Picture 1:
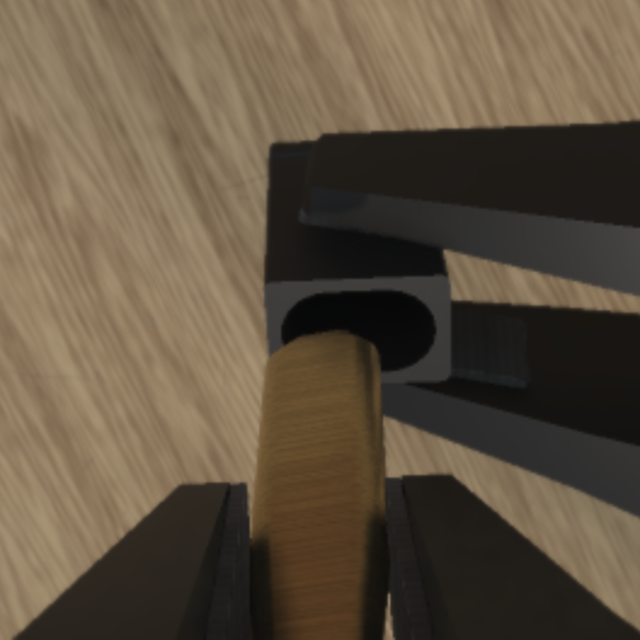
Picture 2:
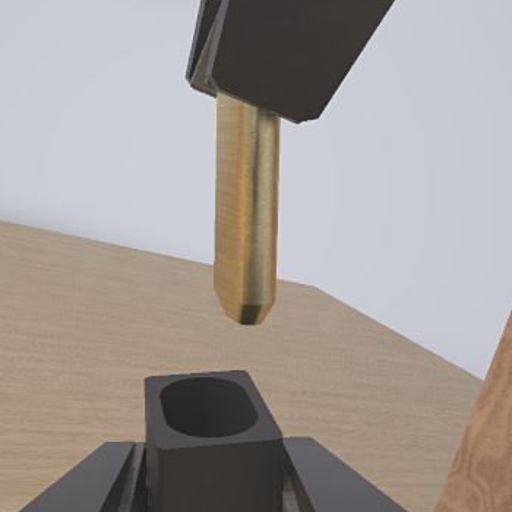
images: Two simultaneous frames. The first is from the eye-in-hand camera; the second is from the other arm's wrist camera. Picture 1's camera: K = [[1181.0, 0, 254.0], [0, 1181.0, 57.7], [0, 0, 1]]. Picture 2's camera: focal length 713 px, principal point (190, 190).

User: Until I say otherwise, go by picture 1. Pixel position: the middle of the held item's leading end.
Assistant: (322, 346)
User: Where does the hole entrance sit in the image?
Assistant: (358, 332)
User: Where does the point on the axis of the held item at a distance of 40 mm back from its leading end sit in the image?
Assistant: (318, 588)
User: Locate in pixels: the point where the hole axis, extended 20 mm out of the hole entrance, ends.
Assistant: (366, 430)
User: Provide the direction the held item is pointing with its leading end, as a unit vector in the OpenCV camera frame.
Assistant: [0.06, -0.37, 0.93]
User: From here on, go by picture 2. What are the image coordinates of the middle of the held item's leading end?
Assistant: (243, 317)
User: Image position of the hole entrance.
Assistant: (207, 404)
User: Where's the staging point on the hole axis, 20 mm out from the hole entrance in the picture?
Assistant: (204, 279)
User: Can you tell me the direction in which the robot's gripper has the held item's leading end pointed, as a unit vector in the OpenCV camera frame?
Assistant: [-0.01, 1.00, 0.10]
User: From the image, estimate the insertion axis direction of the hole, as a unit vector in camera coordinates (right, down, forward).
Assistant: [0.02, 0.99, 0.13]
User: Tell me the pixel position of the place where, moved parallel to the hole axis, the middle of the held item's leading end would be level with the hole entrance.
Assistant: (243, 388)
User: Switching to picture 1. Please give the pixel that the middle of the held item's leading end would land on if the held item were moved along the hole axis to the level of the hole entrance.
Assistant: (320, 292)
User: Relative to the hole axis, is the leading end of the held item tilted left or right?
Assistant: Right
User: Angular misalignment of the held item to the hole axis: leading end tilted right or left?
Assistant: Right
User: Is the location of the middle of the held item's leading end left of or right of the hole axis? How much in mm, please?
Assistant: Left, 5 mm
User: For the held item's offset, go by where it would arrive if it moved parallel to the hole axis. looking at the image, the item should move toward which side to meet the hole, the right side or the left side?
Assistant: the right side
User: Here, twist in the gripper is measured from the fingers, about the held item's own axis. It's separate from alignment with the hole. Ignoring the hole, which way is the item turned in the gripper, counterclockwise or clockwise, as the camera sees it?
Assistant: It's turned counterclockwise in the gripper.
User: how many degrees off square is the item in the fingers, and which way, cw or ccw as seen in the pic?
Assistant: 11° ccw
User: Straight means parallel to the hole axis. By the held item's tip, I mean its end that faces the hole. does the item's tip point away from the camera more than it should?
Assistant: yes
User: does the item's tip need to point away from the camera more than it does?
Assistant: no
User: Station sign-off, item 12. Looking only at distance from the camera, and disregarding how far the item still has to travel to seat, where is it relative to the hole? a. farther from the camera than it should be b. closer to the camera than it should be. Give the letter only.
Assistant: b
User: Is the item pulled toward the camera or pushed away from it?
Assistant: pulled
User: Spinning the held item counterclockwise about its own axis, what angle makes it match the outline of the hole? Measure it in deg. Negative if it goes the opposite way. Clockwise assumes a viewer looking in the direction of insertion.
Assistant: -11
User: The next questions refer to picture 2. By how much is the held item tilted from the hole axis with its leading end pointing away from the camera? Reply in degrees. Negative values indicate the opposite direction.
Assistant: -2
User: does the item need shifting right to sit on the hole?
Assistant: no
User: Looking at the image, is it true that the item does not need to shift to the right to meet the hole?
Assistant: Yes
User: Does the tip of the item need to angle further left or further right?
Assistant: Further right
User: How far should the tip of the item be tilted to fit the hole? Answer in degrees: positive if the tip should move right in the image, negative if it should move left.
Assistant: +2°
